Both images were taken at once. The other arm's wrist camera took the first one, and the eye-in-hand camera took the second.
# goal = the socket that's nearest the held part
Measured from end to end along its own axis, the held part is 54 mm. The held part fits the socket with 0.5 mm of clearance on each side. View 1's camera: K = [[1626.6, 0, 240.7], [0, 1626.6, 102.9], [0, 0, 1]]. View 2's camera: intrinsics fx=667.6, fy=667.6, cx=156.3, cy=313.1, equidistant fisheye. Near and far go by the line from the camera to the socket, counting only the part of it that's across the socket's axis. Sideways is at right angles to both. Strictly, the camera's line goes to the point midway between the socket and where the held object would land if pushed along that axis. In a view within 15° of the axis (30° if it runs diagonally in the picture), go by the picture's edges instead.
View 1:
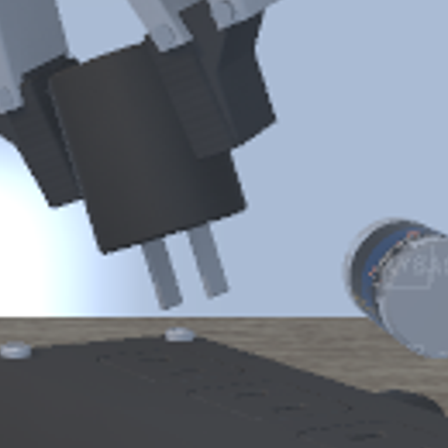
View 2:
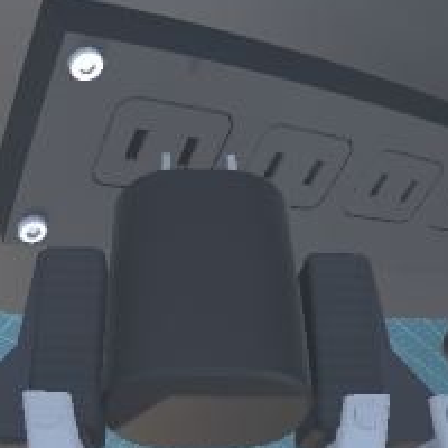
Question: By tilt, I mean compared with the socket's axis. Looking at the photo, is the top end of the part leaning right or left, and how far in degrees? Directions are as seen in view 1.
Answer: Left, 19°
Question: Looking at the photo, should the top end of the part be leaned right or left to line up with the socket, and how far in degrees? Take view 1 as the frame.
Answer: Right, 19°
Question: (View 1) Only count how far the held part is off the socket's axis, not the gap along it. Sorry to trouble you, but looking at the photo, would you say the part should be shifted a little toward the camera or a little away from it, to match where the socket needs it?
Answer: toward
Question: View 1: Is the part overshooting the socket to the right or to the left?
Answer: right
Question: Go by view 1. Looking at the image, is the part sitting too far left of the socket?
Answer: No
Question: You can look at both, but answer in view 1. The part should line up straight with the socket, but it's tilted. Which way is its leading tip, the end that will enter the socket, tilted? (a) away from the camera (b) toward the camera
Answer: b
